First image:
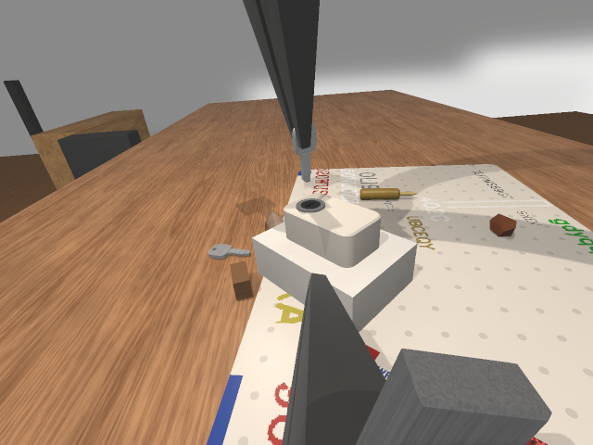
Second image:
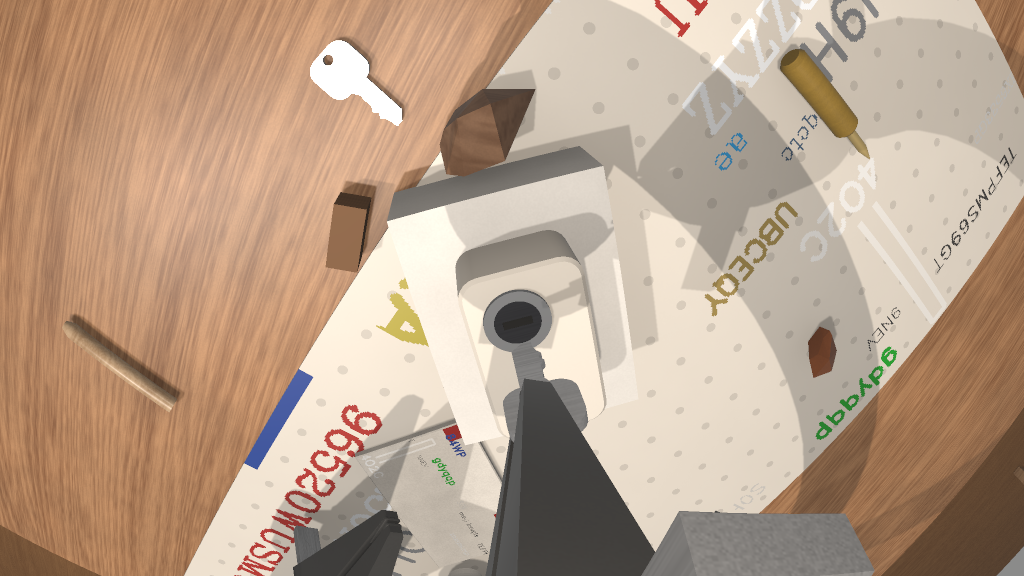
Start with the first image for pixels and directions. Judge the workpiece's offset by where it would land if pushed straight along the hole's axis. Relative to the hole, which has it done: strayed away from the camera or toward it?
away
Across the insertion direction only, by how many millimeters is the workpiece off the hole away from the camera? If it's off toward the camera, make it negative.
+1.8 mm
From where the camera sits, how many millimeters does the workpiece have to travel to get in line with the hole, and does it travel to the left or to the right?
1.0 mm, to the right
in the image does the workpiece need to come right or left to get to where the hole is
right
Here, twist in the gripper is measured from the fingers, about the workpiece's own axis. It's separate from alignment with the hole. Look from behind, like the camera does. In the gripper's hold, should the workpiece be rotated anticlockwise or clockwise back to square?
It should be rotated clockwise by 22 degrees.
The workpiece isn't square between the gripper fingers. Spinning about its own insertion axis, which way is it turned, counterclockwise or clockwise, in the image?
counterclockwise
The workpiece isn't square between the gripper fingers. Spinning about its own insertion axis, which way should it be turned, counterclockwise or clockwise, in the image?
clockwise
